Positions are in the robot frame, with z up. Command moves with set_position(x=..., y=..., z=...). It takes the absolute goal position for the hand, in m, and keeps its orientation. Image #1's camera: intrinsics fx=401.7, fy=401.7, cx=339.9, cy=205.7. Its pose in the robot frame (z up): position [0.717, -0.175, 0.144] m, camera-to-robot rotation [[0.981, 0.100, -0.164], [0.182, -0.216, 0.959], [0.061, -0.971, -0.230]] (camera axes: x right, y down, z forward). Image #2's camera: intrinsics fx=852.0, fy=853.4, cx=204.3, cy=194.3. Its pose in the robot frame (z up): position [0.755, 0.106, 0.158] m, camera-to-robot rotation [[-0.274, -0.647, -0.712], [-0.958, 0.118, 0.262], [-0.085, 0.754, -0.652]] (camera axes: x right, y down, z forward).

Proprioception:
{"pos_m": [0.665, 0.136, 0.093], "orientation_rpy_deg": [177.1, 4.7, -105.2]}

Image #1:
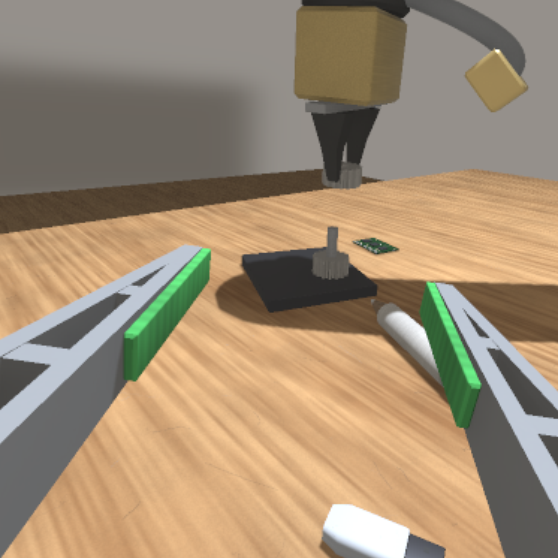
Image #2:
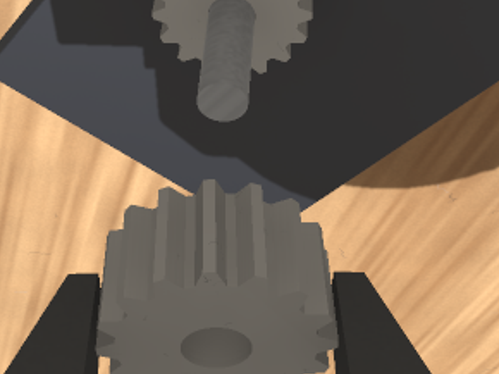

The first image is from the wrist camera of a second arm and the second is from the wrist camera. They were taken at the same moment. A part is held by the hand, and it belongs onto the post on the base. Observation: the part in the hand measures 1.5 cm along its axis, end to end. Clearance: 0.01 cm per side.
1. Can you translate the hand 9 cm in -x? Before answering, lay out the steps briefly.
Now at [0.665, 0.136, 0.093]
Move by [-0.090, 0.000, 0.000]
x: 0.665 - 0.090 = 0.575
y: 0.136 + 0.000 = 0.136
z: 0.093 + 0.000 = 0.093
Answer: set_position(x=0.575, y=0.136, z=0.093)
